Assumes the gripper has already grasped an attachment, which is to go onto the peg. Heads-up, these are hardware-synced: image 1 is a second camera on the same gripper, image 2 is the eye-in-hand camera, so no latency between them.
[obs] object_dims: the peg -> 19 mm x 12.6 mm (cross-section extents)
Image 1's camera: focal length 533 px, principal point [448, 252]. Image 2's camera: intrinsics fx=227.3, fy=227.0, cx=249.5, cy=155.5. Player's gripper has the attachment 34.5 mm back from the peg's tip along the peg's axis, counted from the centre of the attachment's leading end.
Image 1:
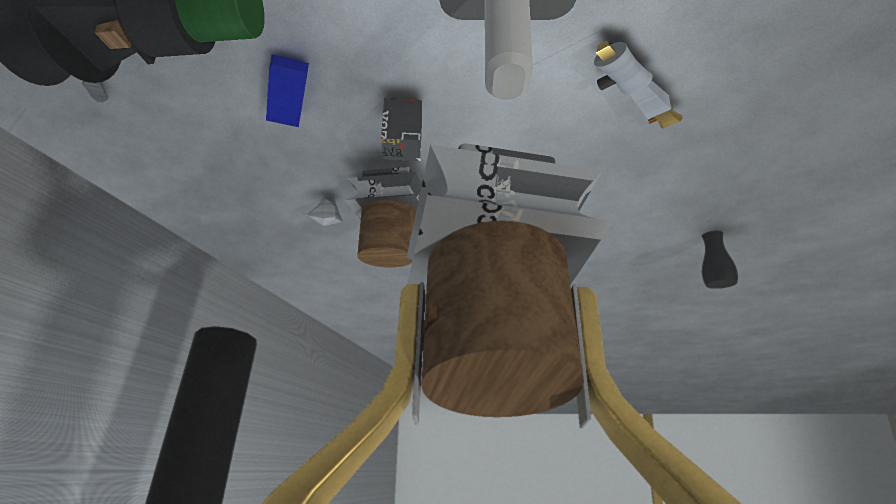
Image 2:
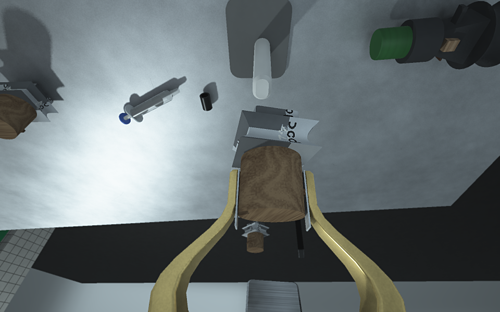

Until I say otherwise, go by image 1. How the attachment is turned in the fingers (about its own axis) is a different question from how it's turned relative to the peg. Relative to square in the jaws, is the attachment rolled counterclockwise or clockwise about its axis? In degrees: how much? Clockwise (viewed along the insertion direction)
clockwise, 11°
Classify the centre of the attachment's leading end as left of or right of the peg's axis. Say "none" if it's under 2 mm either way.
left
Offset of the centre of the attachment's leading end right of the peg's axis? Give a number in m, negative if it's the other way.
-0.005
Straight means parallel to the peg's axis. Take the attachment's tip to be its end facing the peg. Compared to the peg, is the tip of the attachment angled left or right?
Left.
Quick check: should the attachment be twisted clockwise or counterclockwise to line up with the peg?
counterclockwise
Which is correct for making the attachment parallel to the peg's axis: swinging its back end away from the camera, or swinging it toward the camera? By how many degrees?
away, 15°
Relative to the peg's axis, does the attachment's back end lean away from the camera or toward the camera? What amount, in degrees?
toward, 15°
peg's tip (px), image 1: [508, 82]
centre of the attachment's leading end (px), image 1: [493, 192]
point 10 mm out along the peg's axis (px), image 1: [509, 112]
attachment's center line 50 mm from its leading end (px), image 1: [501, 379]
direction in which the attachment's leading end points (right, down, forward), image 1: [0.02, -0.80, 0.60]
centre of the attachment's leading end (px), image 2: [270, 123]
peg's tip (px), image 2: [262, 89]
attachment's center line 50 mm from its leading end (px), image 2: [270, 212]
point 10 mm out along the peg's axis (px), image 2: [262, 98]
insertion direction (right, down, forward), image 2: [0.03, -0.76, 0.65]
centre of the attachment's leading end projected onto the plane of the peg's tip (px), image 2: [269, 89]
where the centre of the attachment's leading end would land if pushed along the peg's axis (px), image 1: [491, 82]
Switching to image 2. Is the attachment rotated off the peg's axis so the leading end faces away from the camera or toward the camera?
toward
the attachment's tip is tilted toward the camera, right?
yes
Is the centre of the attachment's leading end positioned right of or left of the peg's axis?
right
